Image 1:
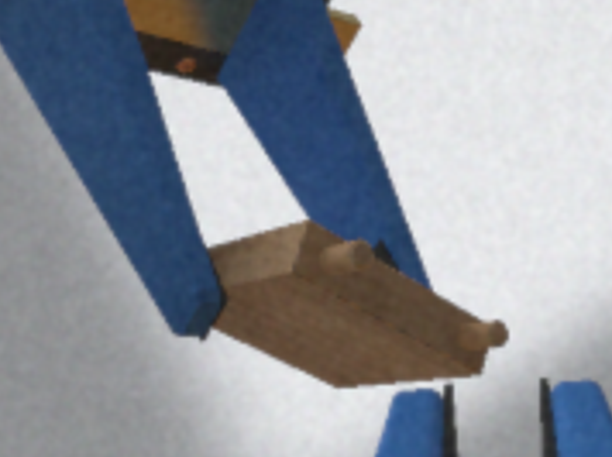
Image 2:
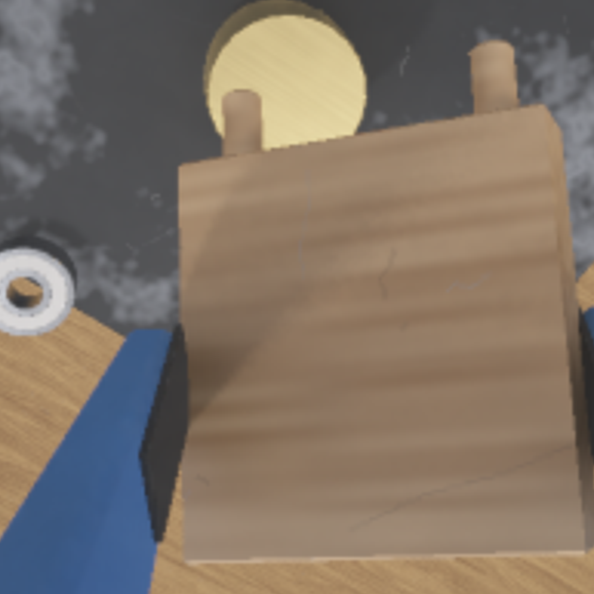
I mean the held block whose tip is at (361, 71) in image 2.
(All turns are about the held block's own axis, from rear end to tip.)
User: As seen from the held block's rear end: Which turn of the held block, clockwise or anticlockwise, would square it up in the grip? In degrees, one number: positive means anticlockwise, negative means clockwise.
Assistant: -20

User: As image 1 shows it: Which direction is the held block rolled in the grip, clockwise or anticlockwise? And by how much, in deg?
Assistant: Clockwise, 20 degrees

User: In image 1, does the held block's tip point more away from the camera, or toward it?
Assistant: Toward

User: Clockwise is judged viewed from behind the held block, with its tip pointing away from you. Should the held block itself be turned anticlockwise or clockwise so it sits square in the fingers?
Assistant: Clockwise

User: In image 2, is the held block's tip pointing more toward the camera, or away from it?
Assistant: Away
